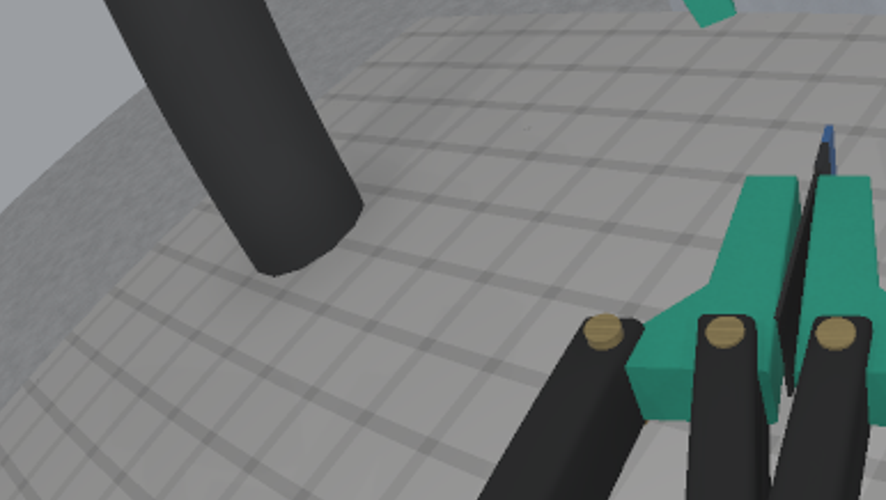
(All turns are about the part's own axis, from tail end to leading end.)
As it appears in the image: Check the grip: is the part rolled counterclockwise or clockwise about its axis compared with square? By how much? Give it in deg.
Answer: 0°
